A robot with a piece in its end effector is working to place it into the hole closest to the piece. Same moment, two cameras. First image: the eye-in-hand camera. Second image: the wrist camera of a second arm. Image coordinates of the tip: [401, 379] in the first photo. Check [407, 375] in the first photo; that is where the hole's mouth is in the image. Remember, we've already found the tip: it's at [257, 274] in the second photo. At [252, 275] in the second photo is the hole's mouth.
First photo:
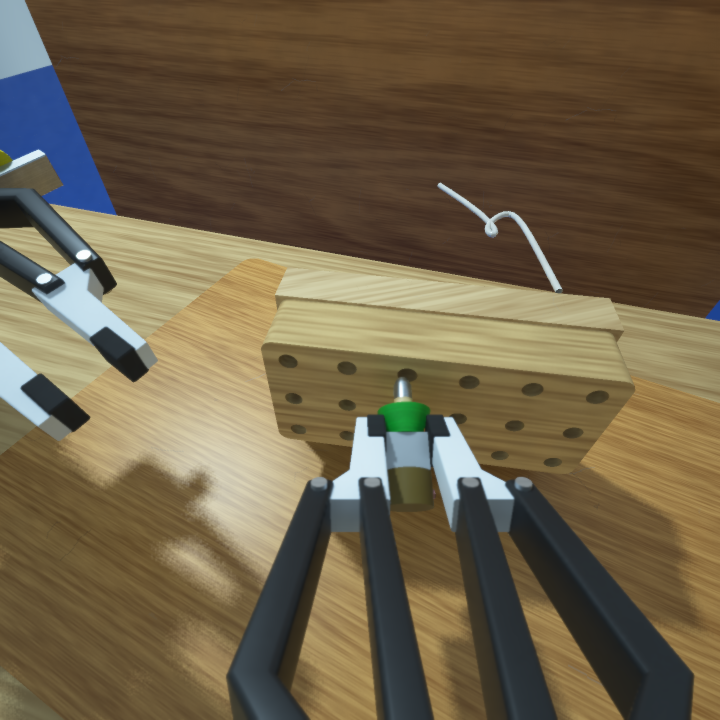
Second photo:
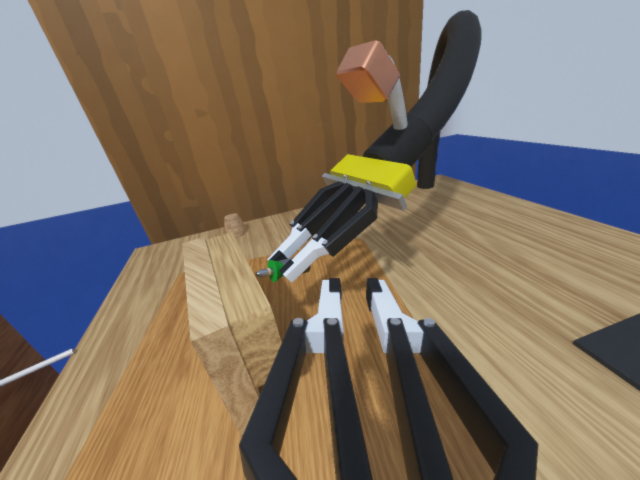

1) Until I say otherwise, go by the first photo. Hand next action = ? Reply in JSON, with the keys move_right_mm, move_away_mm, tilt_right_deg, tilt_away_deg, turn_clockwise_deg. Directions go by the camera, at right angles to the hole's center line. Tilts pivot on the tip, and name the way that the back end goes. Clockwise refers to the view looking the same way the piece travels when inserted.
{"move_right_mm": 2.0, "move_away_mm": 1.1, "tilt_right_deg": -7, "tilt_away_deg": -15, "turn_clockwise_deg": 0}
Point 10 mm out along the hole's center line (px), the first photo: [405, 393]
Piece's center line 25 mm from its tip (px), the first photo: [405, 437]
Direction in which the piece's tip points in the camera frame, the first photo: [0.00, -0.87, 0.49]
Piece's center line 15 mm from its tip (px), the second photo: [272, 271]
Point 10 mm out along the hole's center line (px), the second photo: [263, 271]
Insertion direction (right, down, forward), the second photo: [-0.88, 0.32, -0.35]
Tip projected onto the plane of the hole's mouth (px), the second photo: [253, 275]
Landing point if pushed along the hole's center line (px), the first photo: [402, 373]
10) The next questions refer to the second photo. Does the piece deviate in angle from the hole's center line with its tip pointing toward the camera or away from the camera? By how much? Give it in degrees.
15 degrees toward
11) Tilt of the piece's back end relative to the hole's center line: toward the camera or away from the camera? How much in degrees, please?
15 degrees away
